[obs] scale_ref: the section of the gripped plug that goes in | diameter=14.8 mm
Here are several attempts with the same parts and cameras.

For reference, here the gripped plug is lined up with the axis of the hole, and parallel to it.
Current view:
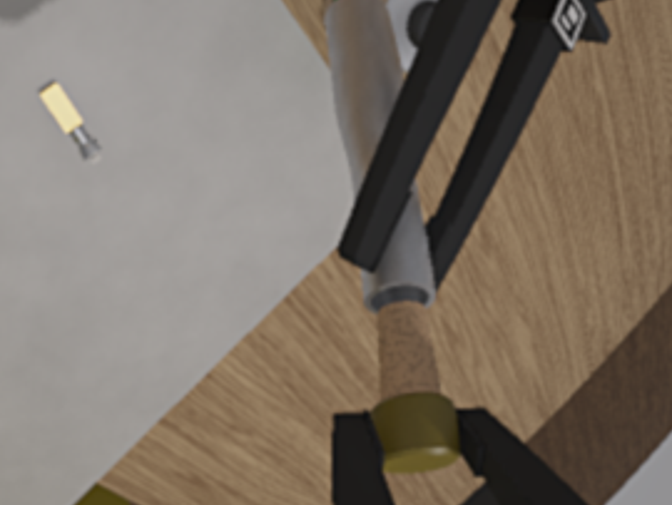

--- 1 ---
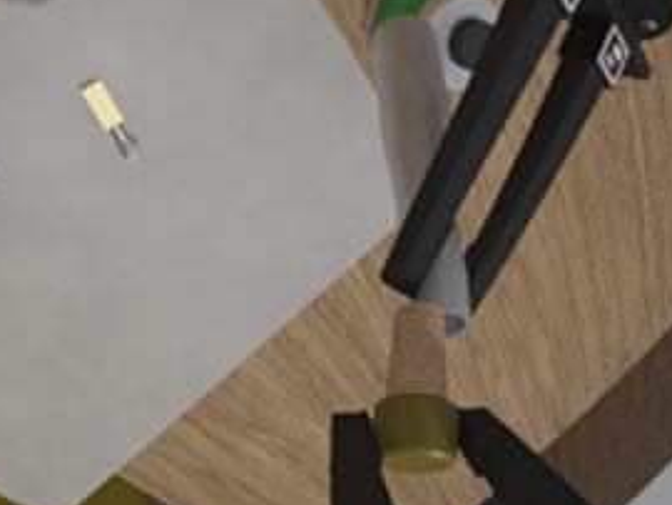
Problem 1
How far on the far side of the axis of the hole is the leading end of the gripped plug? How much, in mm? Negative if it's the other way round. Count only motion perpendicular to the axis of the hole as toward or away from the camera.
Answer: -9.5

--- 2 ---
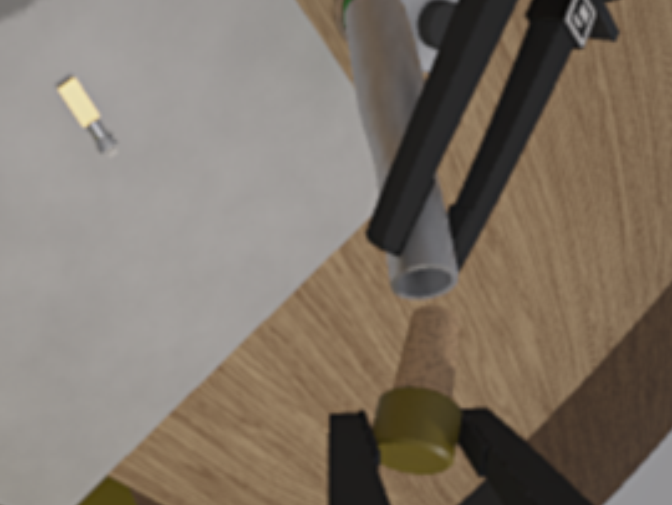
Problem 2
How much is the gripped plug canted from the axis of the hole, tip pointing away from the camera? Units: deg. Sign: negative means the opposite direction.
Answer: 8.9
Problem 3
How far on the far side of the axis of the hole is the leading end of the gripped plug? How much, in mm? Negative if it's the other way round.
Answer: -1.5

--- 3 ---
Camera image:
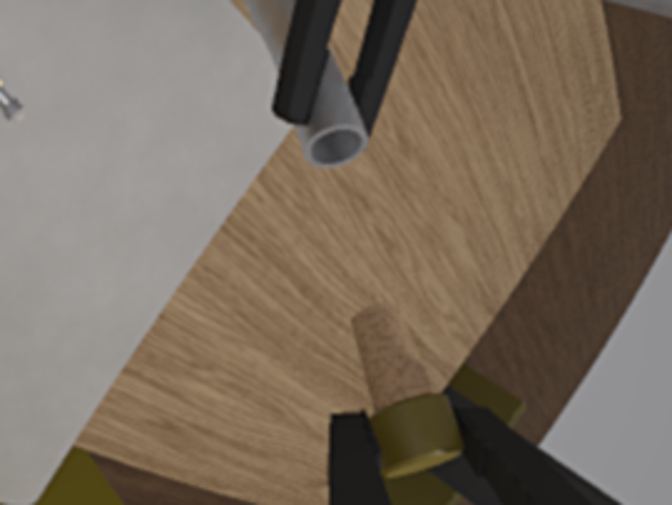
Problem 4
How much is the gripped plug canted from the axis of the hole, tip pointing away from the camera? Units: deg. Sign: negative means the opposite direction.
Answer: -0.3
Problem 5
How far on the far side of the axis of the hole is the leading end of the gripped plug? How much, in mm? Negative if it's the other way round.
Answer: 3.7

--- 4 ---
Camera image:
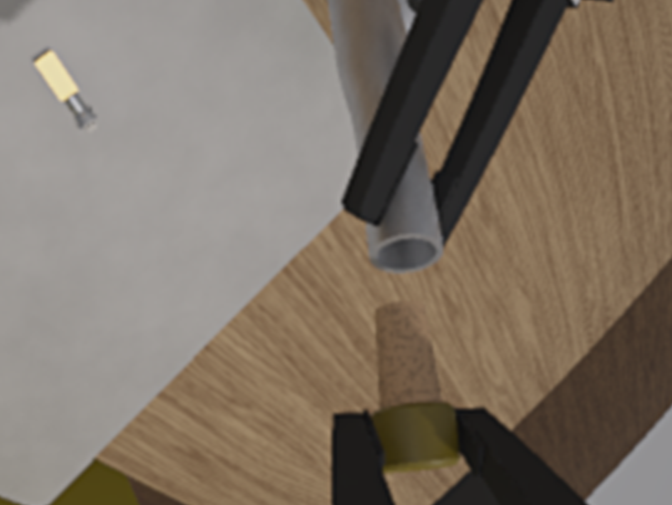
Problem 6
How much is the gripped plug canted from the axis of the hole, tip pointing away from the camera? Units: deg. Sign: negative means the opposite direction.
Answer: -8.1
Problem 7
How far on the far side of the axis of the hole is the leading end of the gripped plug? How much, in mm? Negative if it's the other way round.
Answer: 4.5
